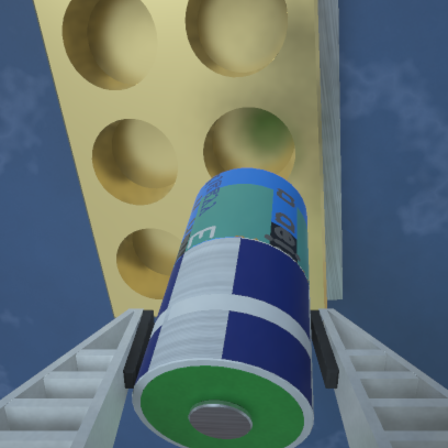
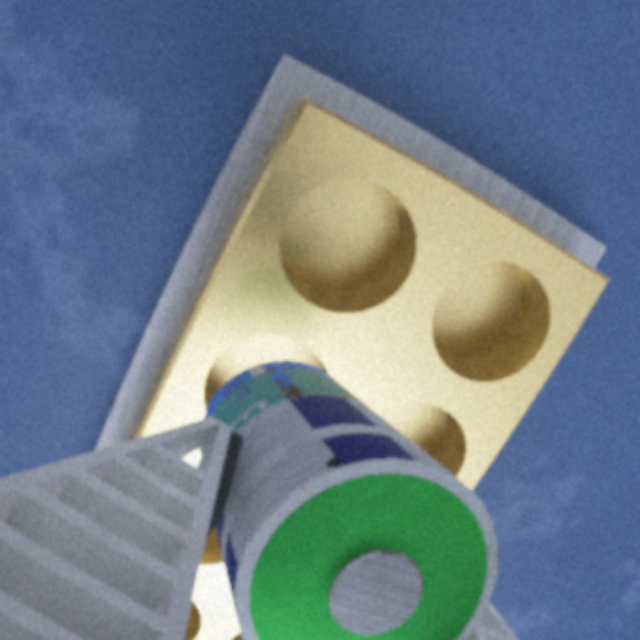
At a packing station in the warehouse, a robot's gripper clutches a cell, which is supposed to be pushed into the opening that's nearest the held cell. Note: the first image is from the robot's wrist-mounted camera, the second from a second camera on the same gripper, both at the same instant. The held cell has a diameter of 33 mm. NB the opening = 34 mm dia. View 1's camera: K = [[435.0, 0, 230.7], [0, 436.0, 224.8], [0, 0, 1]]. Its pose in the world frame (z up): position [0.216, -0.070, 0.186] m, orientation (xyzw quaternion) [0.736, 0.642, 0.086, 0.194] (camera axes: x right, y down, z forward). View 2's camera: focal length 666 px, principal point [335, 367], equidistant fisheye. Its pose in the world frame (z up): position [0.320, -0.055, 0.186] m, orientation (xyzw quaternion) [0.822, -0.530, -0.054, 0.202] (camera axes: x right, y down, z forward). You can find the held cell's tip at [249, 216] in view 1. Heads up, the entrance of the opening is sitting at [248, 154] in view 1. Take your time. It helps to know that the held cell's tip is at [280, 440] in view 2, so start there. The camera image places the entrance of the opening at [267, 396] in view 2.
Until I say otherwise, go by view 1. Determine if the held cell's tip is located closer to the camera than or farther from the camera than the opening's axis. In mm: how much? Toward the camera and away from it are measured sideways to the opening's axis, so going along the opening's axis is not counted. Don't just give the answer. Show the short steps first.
View 1: leading end at [249, 216], opening at [248, 154]
View 2: leading end at [280, 440], opening at [267, 396]
Let g be the gap along the axis, d the offset away from view 1's camera, and s the offset to the right in view 1
s ≈ 5.7 mm
In view 1 it looks 16.8 mm out along the axis: 0.26 g + 0.96 d - 0.07 s = 16.8
In view 2 it looks 9.0 mm out along the axis: 0.43 g - 0.57 d - 0.7 s = 9.0
Solving: g = 39.7 mm, d = 7.2 mm
=> 7.2 mm farther
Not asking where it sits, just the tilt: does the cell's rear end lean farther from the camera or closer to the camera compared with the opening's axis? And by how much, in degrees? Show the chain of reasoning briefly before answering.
Leading end at [249, 216]
50 mm back along its center line: [228, 364]
If it were straight, that would be at [226, 319]
The difference has a component of 47.8 px farther from the camera
At about 4.16 px/mm, that's 47.8 / 4.16 = 11.5 mm
Its rear end leans asin(11.5 / 50) = 13° that way, so its leading end points closer to the camera
=> 13° farther
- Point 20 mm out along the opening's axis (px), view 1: [243, 169]
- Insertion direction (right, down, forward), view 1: [0.12, -0.40, 0.91]
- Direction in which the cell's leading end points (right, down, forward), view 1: [0.12, -0.60, 0.79]
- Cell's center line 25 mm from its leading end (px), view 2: [307, 484]
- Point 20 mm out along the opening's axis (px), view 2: [270, 432]
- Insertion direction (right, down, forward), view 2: [-0.13, -0.39, 0.91]
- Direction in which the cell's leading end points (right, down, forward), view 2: [-0.26, -0.19, 0.95]
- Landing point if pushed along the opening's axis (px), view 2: [272, 364]
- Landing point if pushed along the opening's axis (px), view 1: [258, 176]
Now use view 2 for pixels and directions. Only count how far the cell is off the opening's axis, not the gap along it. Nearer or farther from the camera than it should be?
nearer
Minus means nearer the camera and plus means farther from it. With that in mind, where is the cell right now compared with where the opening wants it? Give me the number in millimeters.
-8.9 mm
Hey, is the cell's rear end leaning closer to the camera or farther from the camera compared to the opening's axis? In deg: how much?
11° closer
